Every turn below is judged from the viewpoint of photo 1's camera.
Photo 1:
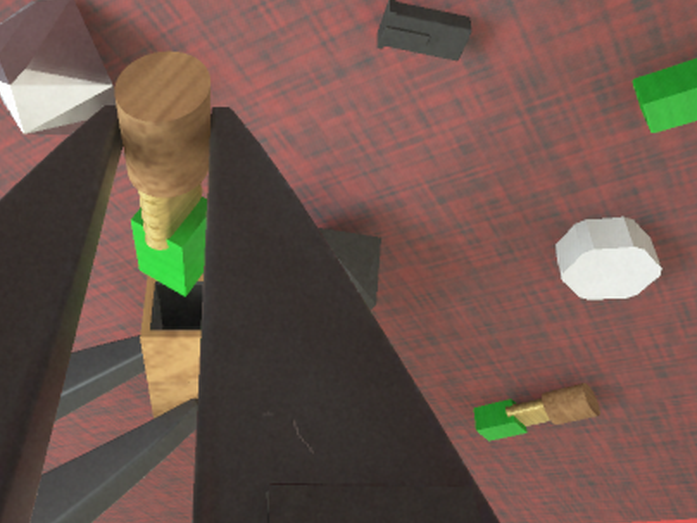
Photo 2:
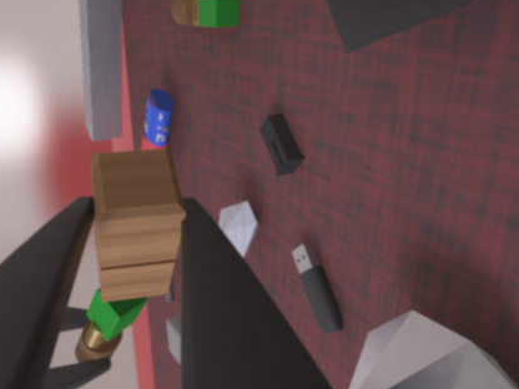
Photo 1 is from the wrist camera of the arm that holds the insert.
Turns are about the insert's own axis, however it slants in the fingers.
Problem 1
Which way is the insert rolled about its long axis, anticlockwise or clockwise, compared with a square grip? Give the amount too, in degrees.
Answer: Clockwise, 31 degrees
